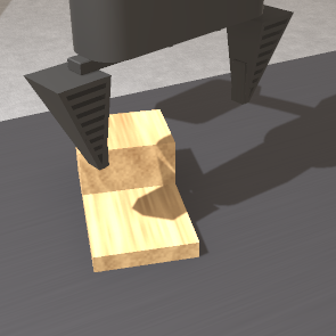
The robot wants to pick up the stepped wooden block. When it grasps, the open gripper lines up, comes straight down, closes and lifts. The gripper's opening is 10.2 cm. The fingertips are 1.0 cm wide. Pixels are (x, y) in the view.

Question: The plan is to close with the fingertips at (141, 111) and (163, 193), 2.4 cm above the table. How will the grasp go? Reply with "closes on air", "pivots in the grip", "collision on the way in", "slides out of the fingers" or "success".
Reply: success
